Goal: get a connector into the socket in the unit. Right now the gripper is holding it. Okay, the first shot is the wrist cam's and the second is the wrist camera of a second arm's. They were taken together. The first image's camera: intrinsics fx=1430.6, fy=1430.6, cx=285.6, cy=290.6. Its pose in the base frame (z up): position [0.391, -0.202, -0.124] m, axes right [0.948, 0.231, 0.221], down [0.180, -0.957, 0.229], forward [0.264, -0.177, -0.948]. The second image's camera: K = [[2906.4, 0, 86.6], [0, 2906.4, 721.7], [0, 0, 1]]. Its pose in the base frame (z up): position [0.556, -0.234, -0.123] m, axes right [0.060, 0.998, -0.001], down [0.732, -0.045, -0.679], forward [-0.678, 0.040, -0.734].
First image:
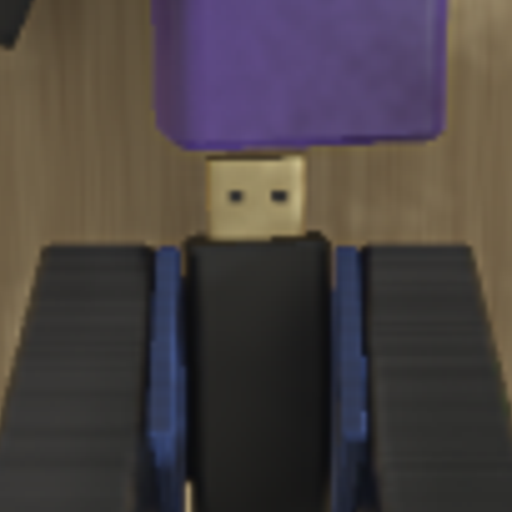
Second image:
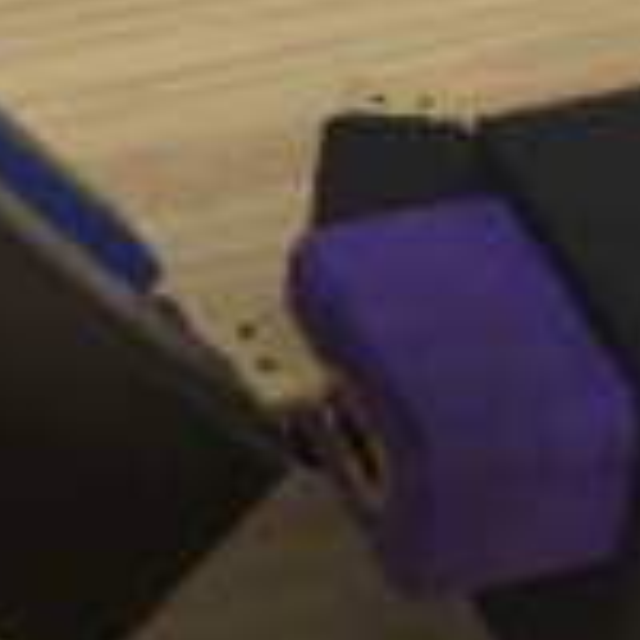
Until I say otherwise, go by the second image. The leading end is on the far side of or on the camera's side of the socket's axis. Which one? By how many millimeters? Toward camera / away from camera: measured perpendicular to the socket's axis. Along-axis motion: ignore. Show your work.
The second image: leading end at (306, 354), socket at (354, 436)
The first image: leading end at (255, 155), socket at (317, 136)
Let g be the gap along the axis, d the offset away from the second image's camera, and s the offset downward in the second image
s ≈ -5.6 mm
In the second image it looks 1.9 mm out along the axis: 0.95 g + 0.31 d + 0.01 s = 1.9
In the first image it looks -5.2 mm across the axis (right is positive): -0.87 d + 0.49 s = -5.2
Solving: g = 1.1 mm, d = 2.8 mm
Final answer: 2.8 mm to the far side
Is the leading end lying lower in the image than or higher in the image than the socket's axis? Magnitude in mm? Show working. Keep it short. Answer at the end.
Leading end at (306, 354), socket at (354, 436)
Gap along the axis ≈ 1.1 mm
Pushed straight in, it lands at (322, 350)
Its miss has a component of 90.4 px up in the image
Scale that way ≈ 16.28 px/mm
Offset = 90.4 / 16.28 = 5.6 mm
Final answer: 5.6 mm higher
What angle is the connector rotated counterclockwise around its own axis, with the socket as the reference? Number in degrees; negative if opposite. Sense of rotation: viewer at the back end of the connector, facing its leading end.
+3
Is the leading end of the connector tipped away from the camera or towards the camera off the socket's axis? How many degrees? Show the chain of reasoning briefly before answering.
If it were straight, the connector would be seen about 72° from end-on
It's seen about 72° from end-on
Its back end leans 72 - 72 = 0°
Final answer: 0°
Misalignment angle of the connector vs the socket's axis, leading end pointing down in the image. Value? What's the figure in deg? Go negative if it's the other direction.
0
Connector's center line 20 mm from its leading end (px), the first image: (258, 385)
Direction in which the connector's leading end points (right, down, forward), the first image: [-0.01, -0.97, -0.23]
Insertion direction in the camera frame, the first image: [-0.01, -0.97, -0.24]
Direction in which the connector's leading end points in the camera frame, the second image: [0.95, -0.22, 0.21]
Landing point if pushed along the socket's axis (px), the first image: (255, 141)
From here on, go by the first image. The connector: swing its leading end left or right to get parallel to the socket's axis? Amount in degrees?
0°
